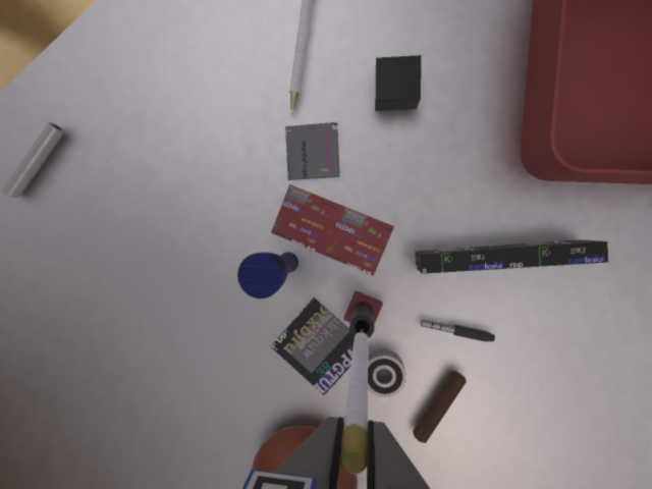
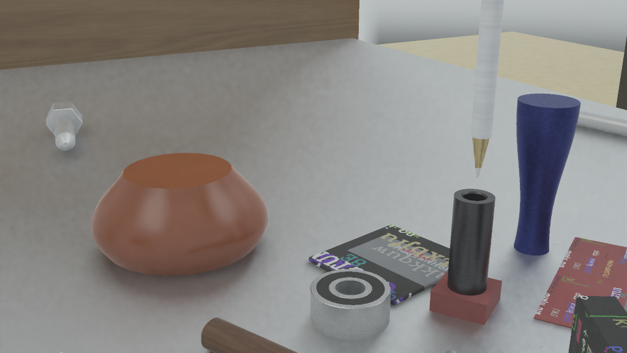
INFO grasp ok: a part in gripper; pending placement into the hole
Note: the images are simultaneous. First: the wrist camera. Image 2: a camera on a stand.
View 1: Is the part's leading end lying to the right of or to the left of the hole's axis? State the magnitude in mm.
0 mm
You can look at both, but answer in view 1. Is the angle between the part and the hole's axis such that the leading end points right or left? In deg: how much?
0 degrees
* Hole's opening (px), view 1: x=362, y=327
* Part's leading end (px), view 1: x=361, y=330
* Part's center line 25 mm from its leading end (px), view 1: x=361, y=341
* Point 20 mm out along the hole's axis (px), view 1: x=361, y=335
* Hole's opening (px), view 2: x=474, y=196
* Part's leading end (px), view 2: x=477, y=177
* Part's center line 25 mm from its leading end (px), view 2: x=481, y=125
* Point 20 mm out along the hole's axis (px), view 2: x=478, y=155
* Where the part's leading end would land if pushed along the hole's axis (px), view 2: x=475, y=196
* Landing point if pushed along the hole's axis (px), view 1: x=361, y=326
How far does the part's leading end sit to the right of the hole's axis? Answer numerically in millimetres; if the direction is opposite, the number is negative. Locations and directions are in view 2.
1
